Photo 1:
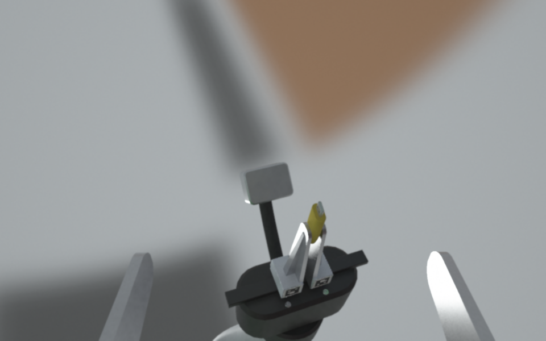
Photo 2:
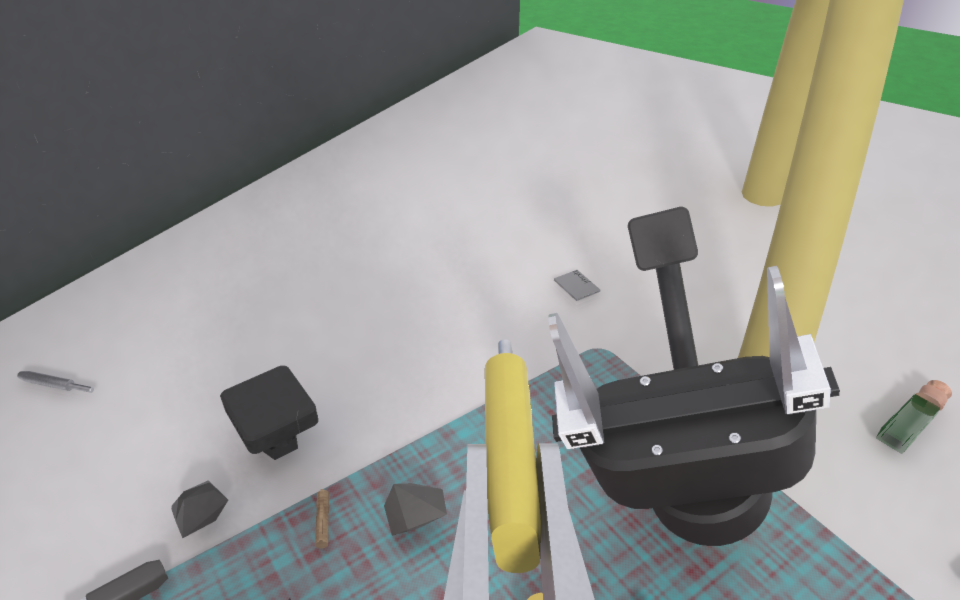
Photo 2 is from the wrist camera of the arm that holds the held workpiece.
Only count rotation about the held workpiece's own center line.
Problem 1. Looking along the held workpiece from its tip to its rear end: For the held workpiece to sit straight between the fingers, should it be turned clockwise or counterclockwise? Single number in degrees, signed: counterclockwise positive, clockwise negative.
7
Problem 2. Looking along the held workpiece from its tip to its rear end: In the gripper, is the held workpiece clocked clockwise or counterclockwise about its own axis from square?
Clockwise
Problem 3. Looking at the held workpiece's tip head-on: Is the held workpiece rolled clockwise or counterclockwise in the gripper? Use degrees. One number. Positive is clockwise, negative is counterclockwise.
7
